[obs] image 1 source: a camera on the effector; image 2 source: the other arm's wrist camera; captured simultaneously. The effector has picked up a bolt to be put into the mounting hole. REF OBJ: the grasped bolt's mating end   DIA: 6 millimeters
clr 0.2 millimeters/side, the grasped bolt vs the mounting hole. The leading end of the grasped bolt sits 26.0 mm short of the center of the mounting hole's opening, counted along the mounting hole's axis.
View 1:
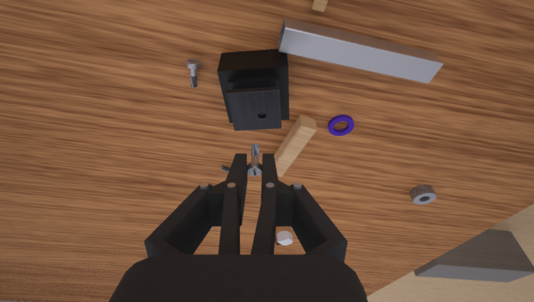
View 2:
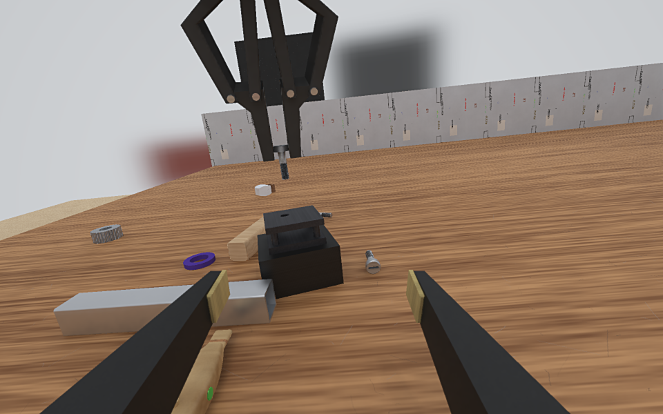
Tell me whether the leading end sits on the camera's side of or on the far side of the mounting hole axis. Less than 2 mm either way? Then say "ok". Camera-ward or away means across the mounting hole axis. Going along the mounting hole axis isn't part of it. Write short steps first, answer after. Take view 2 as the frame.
View 2: leading end at (285, 179), mounting hole at (284, 215)
View 1: leading end at (255, 145), mounting hole at (261, 116)
Let g be the gap along the axis, d the offset away from view 2's camera, and s the offset to the right in view 2
s ≈ 4.9 mm
In view 2 it looks 27.2 mm out along the axis: 0.96 g + 0.28 d = 27.2
In view 1 it looks 23.1 mm out along the axis: 0.65 g + 0.76 d + 0.03 s = 23.1
Solving: g = 26.0 mm, d = 8.0 mm
Answer: Far side
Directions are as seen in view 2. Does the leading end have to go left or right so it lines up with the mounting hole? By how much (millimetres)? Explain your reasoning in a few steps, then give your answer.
Leading end at (285, 179), mounting hole at (284, 215)
Gap along the axis ≈ 26.0 mm
Pushed straight in, it lands at (290, 211)
Its miss has a component of 6.4 px right
Scale that way ≈ 1.3 px/mm
Offset = 6.4 / 1.3 = 4.9 mm
Answer: Left, 4.9 mm
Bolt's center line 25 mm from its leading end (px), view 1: (254, 171)
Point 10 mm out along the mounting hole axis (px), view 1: (261, 124)
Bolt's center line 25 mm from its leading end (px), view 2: (280, 146)
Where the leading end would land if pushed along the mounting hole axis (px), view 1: (256, 123)
